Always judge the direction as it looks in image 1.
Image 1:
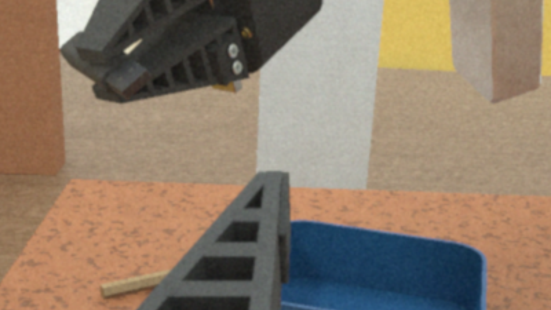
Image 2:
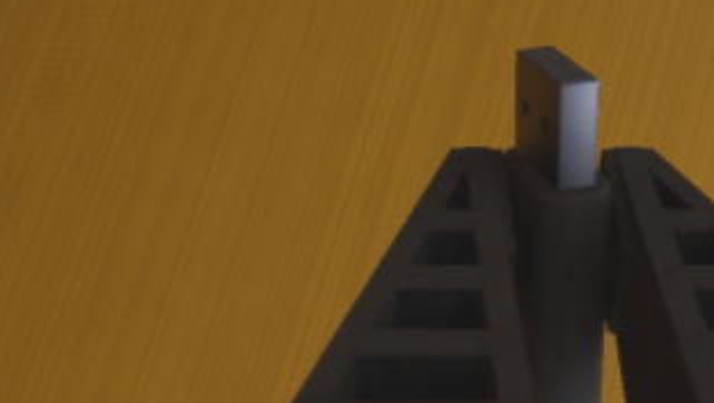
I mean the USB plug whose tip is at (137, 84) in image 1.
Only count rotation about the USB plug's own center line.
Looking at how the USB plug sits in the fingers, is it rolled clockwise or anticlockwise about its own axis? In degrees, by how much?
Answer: anticlockwise, 15.2°
